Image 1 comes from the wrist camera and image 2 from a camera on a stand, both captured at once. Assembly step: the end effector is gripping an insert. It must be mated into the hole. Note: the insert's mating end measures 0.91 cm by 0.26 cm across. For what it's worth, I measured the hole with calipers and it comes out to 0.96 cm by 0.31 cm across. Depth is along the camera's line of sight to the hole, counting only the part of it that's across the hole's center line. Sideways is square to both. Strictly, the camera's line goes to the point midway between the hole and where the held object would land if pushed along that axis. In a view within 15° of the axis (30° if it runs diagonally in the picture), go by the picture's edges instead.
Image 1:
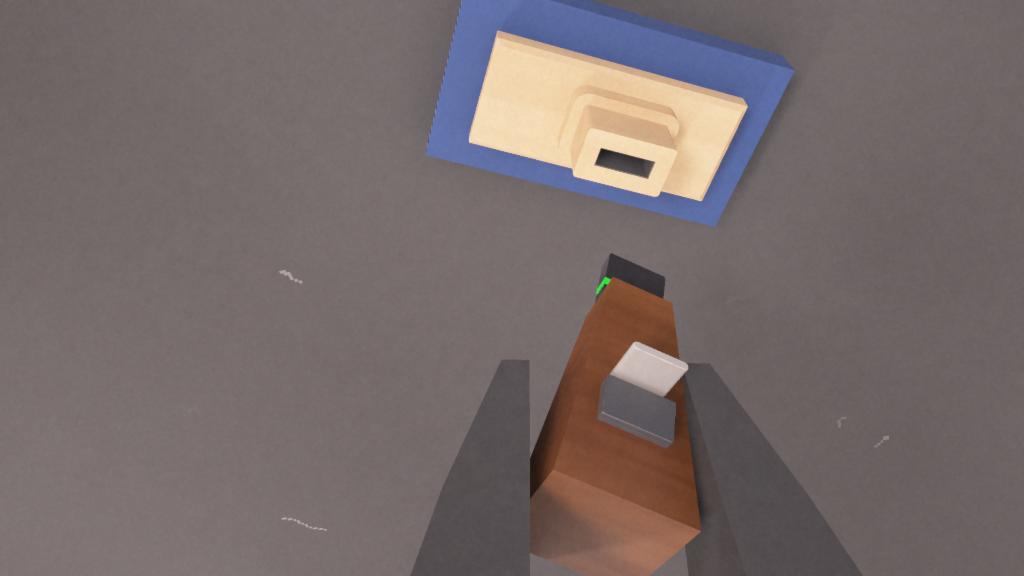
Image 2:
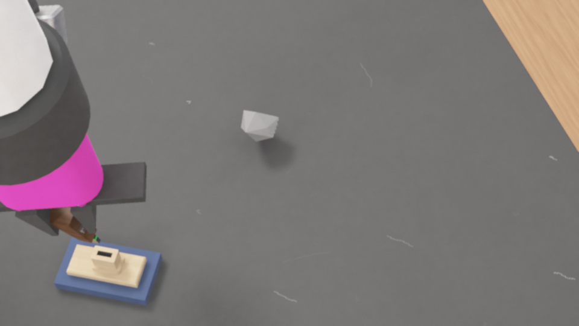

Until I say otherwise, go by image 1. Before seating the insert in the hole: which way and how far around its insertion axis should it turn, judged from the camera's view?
counterclockwise 6°

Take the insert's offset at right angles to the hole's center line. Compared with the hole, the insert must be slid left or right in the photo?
Right

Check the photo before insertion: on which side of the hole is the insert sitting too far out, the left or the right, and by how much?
The left, 2.5 mm

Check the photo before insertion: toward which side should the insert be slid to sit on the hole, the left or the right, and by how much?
The right, 2.5 mm

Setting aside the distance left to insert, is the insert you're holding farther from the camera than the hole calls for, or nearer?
Farther

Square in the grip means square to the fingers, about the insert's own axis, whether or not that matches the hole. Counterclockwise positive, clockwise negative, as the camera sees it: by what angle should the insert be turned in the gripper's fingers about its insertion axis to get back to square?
21°

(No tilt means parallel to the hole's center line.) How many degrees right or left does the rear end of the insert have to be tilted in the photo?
13° right.

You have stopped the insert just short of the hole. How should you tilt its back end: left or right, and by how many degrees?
Right, 13°

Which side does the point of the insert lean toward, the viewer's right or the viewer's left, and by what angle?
The viewer's right, 13°

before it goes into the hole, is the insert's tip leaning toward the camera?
yes

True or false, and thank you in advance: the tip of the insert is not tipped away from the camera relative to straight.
True

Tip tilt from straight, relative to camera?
2° toward the camera.
